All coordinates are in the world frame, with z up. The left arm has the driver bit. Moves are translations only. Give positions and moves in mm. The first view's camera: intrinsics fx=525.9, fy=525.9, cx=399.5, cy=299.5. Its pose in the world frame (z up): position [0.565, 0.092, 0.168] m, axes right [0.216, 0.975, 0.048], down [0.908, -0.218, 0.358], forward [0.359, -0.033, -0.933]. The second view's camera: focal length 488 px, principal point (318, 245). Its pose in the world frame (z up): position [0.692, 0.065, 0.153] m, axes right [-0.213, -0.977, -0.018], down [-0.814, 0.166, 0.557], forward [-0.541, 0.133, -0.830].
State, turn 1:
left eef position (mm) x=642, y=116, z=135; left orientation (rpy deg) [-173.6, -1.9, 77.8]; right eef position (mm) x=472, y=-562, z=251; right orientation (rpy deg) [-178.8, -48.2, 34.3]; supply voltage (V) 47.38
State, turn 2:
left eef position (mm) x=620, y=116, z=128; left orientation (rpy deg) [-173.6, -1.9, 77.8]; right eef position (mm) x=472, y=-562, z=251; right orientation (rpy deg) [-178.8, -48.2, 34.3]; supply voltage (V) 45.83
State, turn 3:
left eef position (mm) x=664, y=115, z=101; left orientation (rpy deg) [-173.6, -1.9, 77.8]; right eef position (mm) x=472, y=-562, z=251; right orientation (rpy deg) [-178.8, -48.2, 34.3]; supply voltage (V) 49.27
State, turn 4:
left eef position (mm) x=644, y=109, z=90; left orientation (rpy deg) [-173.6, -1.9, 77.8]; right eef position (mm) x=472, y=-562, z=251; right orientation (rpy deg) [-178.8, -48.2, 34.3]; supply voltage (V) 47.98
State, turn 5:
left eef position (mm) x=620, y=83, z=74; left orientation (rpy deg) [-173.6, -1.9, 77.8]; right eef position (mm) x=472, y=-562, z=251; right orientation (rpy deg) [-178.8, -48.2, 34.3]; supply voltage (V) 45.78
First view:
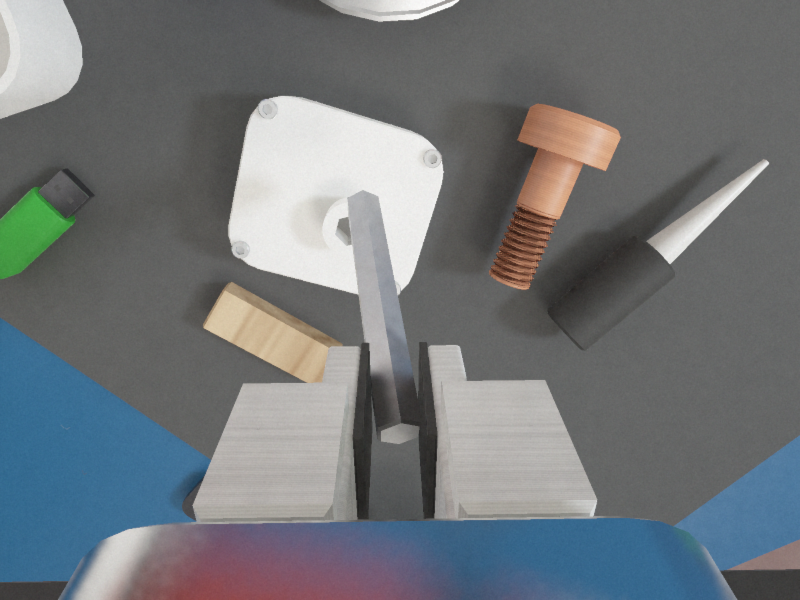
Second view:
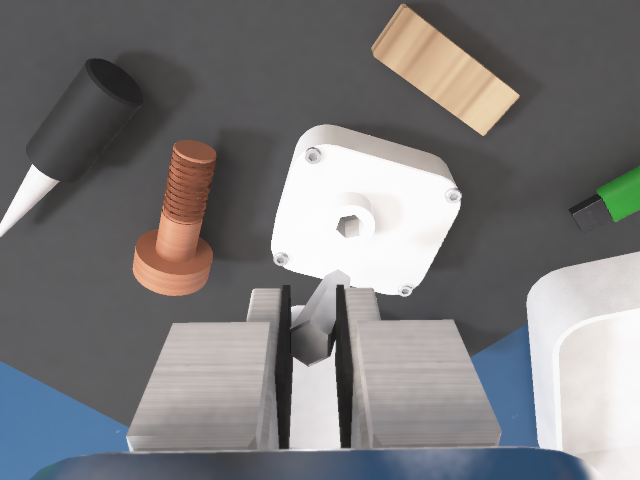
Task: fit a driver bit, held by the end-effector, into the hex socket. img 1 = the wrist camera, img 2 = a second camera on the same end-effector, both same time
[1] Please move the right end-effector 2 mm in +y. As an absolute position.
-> x=472, y=-560, z=251

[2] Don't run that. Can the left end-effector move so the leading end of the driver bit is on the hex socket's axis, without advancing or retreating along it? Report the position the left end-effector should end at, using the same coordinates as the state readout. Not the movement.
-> x=631, y=76, z=74

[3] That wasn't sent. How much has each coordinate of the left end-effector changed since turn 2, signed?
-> x=0, y=-33, z=-54

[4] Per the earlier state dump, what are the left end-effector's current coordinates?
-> x=620, y=83, z=74
